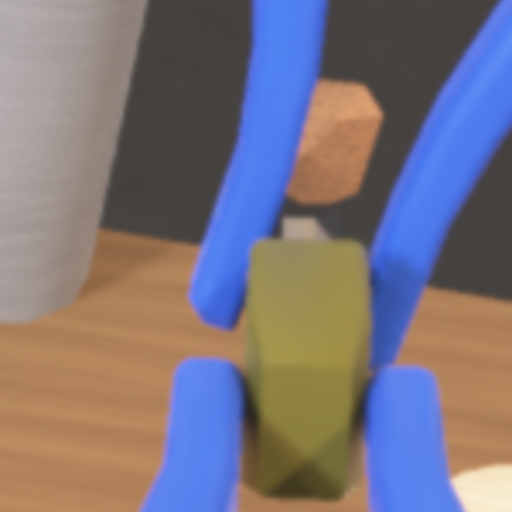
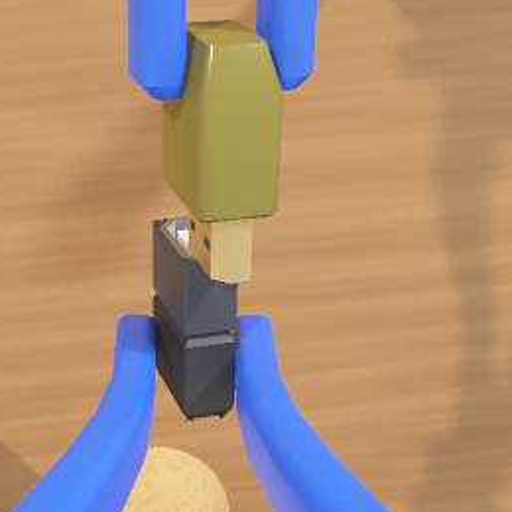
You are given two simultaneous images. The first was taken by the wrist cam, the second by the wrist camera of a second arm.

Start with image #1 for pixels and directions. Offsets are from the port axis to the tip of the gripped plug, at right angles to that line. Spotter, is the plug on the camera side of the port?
Yes

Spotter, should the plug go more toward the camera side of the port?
No

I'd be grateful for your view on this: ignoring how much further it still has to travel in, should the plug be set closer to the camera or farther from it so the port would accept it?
farther
